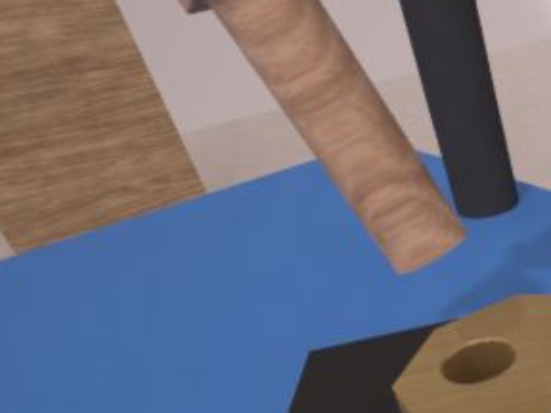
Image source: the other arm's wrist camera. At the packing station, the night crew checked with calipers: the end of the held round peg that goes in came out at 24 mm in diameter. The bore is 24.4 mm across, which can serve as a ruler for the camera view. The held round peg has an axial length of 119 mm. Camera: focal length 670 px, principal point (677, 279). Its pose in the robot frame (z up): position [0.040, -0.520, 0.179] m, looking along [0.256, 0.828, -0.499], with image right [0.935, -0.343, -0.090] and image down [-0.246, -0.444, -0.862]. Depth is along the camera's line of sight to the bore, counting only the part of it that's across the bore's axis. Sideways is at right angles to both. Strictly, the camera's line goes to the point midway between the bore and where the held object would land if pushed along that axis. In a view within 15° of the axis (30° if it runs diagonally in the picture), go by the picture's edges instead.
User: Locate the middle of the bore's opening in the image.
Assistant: (479, 359)
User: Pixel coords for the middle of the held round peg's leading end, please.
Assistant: (432, 252)
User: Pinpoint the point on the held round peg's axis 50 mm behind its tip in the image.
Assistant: (332, 102)
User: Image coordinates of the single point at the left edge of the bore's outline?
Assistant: (442, 371)
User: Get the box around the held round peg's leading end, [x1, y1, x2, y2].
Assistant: [397, 231, 467, 274]
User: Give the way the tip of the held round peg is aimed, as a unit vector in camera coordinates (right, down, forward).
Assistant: [0.42, 0.82, 0.39]
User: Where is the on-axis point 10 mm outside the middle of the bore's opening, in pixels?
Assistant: (472, 335)
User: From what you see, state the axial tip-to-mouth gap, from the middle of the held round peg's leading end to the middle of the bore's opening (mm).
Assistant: 41.8 mm
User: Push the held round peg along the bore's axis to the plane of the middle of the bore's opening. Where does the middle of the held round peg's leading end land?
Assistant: (466, 360)
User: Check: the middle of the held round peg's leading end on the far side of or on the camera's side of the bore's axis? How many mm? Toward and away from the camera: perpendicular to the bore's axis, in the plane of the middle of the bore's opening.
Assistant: Far side, 1.9 mm
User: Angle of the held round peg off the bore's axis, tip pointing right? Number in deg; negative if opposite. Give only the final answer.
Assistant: 16
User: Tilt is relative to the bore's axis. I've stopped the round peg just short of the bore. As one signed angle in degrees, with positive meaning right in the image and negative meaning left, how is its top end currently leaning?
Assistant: -16°
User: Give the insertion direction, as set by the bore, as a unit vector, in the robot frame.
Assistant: [0.00, 0.00, -1.00]
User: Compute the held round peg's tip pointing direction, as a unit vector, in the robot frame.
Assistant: [0.29, -0.19, -0.94]
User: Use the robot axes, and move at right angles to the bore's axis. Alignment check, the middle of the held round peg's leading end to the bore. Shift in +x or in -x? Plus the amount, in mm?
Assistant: +x, 4.2 mm
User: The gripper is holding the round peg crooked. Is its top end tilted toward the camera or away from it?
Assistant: away
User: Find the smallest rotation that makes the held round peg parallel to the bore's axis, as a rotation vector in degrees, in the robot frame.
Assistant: [11, 17, 0]
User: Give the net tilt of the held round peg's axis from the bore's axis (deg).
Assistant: 20°
